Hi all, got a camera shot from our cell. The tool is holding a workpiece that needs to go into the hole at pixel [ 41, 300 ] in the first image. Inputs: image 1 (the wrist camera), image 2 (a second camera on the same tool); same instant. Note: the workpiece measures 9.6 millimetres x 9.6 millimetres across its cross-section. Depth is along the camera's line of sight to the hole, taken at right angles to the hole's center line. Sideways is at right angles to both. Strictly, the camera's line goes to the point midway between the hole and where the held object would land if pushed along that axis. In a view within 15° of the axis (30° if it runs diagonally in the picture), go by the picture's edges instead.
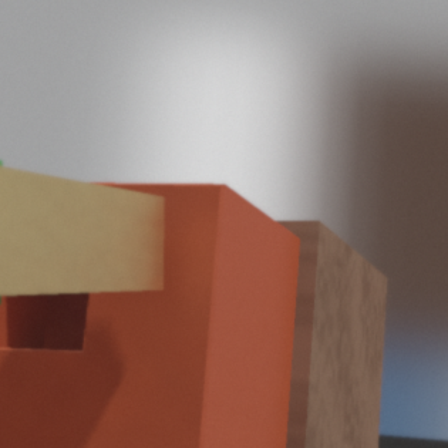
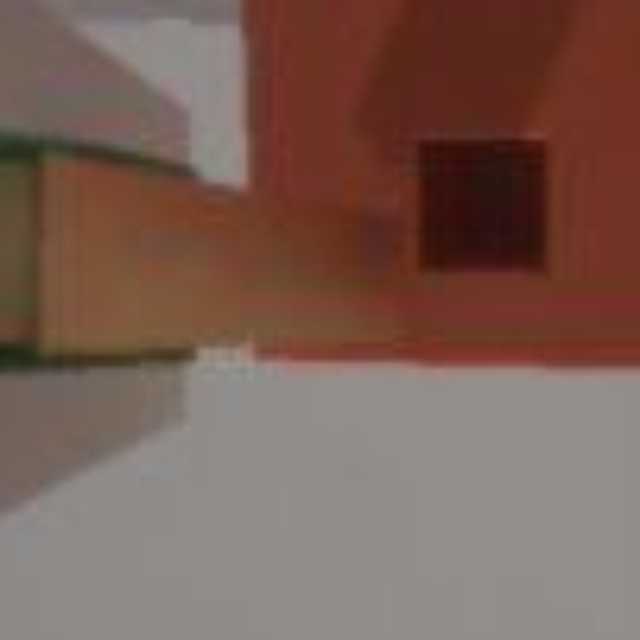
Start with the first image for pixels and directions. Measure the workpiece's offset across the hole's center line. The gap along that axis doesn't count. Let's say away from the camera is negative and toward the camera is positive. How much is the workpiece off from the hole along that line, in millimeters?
+7.8 mm
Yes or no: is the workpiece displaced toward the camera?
Yes
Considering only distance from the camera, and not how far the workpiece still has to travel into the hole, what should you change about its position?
Move it farther from the camera
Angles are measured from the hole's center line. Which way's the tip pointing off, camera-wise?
Away from the camera.
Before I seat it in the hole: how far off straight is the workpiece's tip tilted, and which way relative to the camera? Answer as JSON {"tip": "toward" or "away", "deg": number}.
{"tip": "away", "deg": 6}
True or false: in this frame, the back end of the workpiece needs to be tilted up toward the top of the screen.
True
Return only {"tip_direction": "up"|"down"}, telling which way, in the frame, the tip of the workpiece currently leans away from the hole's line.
{"tip_direction": "up"}
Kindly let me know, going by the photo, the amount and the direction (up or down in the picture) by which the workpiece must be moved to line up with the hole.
Down, 8.7 mm
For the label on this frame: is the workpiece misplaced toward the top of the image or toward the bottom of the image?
Top
